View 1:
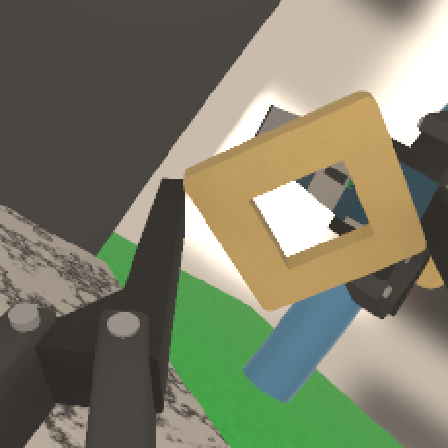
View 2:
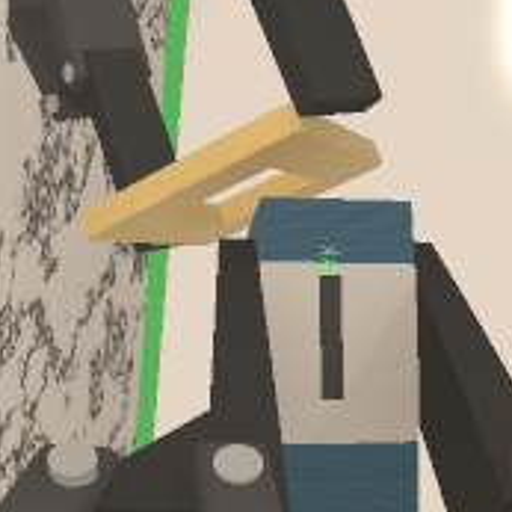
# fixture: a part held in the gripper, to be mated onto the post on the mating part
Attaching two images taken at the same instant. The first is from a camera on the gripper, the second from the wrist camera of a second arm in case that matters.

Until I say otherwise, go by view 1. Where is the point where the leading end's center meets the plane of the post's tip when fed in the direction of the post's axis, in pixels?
[298, 195]
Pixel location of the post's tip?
[393, 202]
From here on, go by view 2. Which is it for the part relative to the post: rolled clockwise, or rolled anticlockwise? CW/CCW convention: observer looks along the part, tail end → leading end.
clockwise
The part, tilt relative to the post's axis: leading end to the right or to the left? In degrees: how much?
18.9° right
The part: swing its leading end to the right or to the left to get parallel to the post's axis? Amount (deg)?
18.9° left
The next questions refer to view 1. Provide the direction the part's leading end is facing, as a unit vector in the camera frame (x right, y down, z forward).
[0.00, -0.50, 0.87]
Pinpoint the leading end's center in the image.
[311, 206]
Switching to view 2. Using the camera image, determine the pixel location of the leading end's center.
[245, 199]
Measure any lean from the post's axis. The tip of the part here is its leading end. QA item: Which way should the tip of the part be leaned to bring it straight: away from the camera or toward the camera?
The tip should be leaned 2.7° toward the camera.
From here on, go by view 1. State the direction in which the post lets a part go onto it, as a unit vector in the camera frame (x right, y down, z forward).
[-0.16, -0.22, 0.96]
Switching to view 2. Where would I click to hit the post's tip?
[323, 219]
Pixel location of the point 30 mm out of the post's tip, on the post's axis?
[315, 41]
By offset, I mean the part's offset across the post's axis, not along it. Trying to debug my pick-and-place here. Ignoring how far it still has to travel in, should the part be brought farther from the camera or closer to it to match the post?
Closer
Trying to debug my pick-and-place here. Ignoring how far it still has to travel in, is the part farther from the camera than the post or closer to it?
Farther
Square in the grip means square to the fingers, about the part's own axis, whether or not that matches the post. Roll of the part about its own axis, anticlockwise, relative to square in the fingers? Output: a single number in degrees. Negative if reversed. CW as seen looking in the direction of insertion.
29.6
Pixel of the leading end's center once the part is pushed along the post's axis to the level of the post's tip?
[245, 254]
